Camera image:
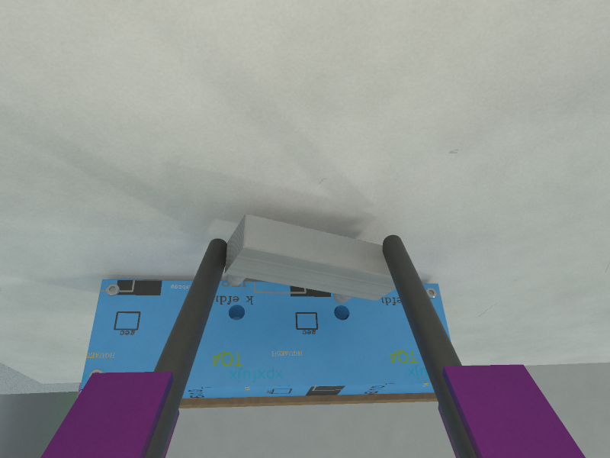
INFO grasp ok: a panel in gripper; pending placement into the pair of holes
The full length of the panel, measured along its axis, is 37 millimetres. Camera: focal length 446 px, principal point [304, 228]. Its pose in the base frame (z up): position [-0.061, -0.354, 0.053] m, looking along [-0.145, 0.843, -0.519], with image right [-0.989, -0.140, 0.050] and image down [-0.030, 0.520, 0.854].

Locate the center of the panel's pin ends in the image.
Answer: [289, 288]
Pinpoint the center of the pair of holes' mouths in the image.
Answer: [290, 312]
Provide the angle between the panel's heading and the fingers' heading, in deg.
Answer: 59°
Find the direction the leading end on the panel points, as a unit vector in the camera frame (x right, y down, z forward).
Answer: [-0.42, 0.48, 0.77]
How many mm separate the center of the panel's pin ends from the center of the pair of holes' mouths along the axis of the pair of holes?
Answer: 18.6 mm
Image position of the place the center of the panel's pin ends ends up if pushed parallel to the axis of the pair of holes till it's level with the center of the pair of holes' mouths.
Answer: [284, 305]
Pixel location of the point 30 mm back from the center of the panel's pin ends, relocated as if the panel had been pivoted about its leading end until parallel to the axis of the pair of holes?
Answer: [298, 253]
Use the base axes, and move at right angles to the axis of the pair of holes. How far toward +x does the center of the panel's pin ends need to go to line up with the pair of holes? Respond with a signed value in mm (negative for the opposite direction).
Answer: -2.4
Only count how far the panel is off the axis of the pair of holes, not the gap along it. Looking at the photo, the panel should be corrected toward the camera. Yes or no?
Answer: Yes
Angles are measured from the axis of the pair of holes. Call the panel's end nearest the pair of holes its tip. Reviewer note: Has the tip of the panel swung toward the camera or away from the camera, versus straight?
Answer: The tip has swung 5° toward the camera.
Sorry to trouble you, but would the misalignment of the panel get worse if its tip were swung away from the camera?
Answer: No
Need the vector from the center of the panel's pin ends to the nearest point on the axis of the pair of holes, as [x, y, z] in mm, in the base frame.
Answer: [-2.4, 0.0, 3.1]
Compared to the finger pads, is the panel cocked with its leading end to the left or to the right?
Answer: left
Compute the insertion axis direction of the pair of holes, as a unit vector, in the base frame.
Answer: [0.00, 1.00, 0.00]
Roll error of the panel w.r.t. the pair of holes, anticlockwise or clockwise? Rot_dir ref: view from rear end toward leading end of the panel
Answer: clockwise
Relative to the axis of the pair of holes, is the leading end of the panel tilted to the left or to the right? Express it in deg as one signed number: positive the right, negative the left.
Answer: -16
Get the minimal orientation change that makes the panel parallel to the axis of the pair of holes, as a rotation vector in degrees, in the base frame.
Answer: [0, 0, 17]
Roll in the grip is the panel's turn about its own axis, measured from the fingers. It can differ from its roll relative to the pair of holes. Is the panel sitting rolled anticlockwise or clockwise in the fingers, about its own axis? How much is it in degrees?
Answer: 0°
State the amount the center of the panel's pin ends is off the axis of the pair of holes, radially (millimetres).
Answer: 3.9 mm
